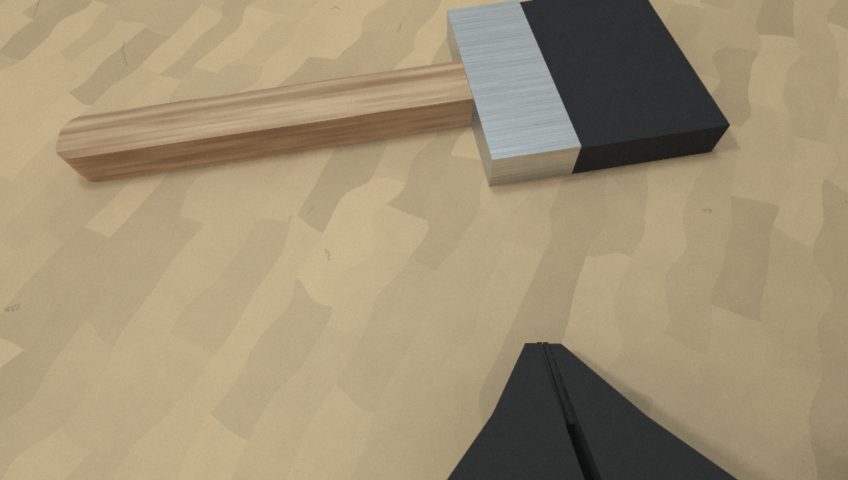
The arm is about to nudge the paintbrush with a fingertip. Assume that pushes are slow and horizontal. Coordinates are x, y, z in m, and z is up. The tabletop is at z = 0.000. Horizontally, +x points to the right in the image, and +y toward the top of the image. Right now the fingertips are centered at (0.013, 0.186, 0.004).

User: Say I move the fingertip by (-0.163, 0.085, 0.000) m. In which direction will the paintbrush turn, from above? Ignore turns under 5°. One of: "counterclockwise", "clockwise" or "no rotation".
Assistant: clockwise

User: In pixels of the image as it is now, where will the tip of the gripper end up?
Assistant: (36, 115)

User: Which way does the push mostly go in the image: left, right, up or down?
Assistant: left

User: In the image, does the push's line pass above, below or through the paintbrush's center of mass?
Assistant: Below it
